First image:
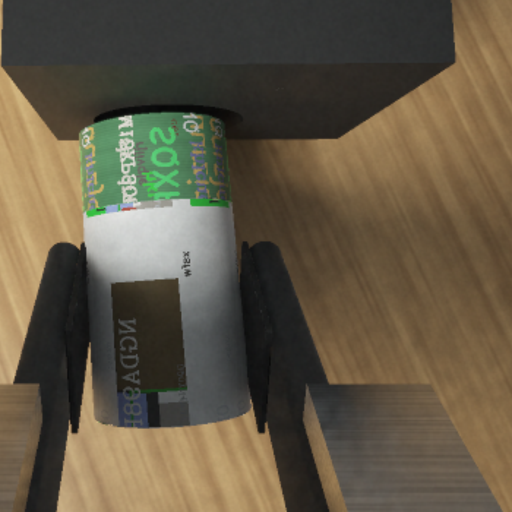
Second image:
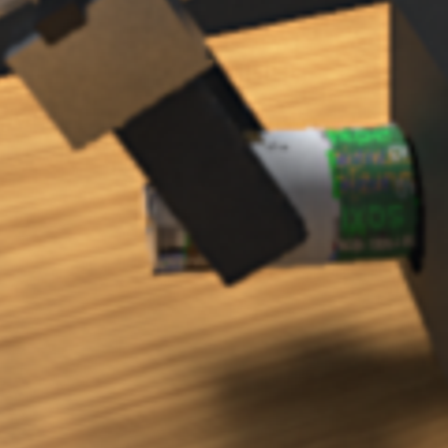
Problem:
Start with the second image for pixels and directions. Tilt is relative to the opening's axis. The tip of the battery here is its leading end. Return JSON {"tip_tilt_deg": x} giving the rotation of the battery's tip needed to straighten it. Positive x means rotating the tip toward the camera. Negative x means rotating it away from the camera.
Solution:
{"tip_tilt_deg": 4}

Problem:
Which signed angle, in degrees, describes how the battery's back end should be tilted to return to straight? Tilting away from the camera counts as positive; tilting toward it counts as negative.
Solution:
+4°

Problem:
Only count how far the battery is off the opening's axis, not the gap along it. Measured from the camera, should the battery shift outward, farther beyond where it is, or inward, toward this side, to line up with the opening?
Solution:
Inward

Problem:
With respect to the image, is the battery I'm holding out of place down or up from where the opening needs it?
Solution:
up
